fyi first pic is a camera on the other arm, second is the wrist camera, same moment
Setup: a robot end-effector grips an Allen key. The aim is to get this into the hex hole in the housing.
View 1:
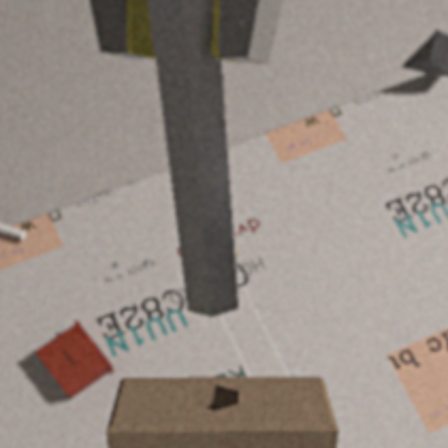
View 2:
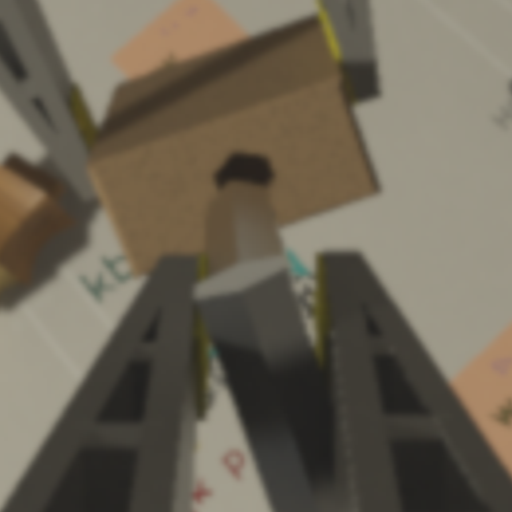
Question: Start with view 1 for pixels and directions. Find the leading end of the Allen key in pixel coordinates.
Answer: (213, 305)
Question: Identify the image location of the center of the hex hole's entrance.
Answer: (215, 397)
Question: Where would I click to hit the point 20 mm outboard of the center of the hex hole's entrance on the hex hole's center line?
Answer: (213, 295)
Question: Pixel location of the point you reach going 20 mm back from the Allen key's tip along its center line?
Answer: (202, 188)
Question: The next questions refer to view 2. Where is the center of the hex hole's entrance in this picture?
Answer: (245, 181)
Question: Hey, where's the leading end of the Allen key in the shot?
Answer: (242, 213)
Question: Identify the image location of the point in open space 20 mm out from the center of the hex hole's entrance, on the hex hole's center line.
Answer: (247, 227)
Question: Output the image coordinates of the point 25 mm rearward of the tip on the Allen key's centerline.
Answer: (247, 254)
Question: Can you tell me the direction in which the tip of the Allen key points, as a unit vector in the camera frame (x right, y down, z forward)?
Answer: [-0.09, -0.15, 0.98]
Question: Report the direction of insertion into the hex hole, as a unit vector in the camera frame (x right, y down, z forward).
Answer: [-0.07, -0.31, 0.95]
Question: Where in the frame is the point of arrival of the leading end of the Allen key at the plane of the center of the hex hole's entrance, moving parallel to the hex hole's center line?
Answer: (241, 170)
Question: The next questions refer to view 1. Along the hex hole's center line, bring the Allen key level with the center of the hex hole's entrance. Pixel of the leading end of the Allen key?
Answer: (215, 402)
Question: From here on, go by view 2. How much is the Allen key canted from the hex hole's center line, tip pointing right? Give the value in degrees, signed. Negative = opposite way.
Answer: -1
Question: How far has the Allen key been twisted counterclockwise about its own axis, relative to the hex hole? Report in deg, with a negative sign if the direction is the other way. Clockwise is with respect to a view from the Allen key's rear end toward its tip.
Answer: -2
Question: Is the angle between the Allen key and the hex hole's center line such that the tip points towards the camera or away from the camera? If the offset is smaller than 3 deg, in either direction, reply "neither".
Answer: away
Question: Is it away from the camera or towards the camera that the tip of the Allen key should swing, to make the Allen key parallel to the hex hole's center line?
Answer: towards
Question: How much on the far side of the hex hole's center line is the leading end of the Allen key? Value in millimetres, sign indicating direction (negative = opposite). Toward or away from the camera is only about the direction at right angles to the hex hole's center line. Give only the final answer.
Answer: -1.7
